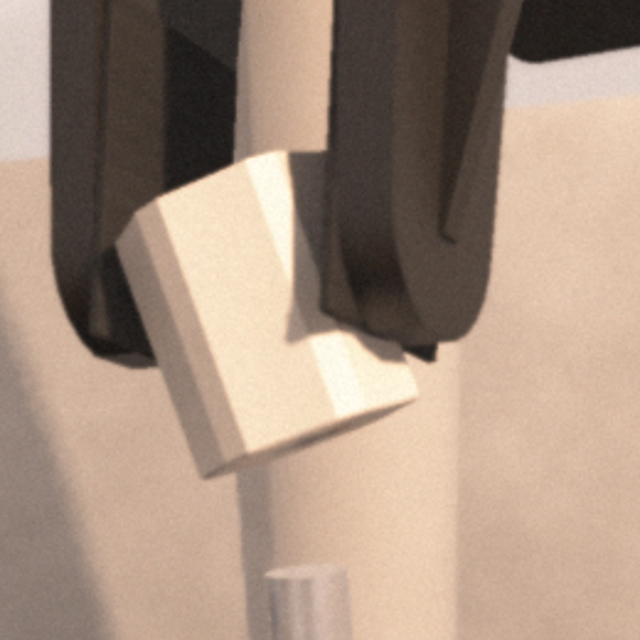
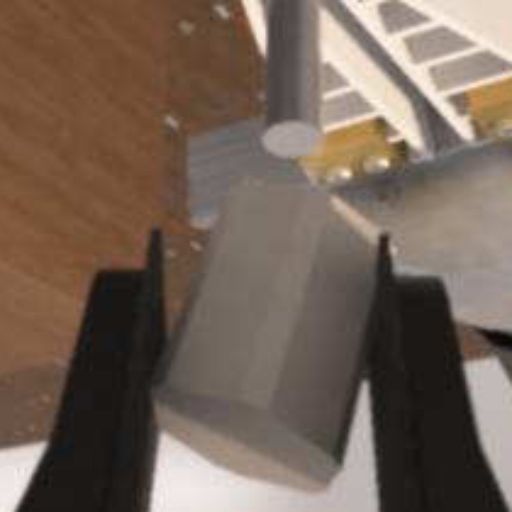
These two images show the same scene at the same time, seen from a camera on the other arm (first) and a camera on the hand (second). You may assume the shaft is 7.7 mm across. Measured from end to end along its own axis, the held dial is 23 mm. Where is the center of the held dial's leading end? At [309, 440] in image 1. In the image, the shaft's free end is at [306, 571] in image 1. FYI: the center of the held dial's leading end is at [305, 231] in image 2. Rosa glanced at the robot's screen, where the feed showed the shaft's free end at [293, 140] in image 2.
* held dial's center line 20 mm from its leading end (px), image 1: [233, 228]
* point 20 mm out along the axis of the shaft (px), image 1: [289, 349]
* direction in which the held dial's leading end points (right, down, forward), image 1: [0.34, 0.94, 0.04]
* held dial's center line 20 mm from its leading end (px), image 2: [247, 414]
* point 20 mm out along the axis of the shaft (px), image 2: [293, 301]
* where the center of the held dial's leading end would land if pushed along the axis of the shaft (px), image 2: [304, 140]
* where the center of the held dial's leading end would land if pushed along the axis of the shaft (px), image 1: [319, 571]
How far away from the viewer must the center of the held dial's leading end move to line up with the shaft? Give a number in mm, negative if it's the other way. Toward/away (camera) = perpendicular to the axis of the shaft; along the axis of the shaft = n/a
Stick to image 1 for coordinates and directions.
0.7
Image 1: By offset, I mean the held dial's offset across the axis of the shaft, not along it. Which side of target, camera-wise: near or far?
Near.
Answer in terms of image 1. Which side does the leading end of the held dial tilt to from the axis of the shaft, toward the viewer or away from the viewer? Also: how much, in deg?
toward, 8°
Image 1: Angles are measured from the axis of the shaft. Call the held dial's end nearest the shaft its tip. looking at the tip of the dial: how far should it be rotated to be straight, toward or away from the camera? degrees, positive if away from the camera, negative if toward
+8°
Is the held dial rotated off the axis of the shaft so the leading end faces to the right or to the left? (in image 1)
right
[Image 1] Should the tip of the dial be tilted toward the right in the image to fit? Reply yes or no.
no
